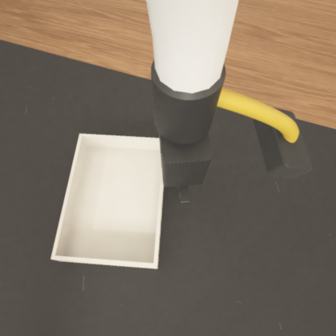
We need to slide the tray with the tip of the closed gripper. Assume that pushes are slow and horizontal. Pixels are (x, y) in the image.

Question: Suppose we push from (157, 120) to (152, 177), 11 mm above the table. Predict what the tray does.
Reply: It slides, and turns clockwise by about 15° (seen from above).
